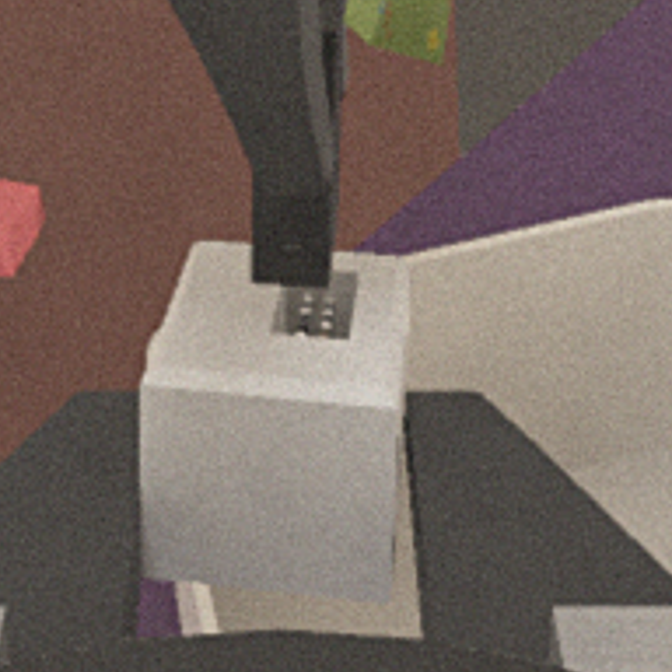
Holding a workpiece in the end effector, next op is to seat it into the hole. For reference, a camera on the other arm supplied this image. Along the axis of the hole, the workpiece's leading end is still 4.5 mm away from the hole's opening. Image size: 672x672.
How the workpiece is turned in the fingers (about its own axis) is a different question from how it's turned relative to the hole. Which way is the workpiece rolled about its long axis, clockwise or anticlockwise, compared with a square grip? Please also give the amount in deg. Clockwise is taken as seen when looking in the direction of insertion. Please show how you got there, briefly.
Across its tip, its midline runs from (258, 254) to (333, 259)
Square in the fingers, that would run from (258, 254) to (333, 259)
So it's rolled about 0°
So: 0°
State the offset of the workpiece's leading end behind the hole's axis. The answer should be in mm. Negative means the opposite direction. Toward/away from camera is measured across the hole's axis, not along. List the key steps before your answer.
Tip at (295, 257), hole at (316, 301)
Gap along the axis ≈ 4.5 mm
Pushed straight in, it lands at (294, 305)
Its miss has a component of 4.0 px toward the viewer
Scale that way ≈ 6.1 px/mm
Offset = 4.0 / 6.1 = 0.7 mm
So: -0.7
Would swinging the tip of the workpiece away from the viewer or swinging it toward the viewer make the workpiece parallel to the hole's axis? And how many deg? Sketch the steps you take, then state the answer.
If it were straight, the workpiece would be seen about 62° from end-on
It's seen about 63° from end-on
Its tail end leans 63 - 62 = 1° away from the viewer, so its tip points toward the viewer
So: 1° away
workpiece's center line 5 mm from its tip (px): (297, 202)
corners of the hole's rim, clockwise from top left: (285, 266), (360, 272), (349, 340), (269, 333)
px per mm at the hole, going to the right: 11.5
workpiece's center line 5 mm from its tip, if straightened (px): (297, 202)
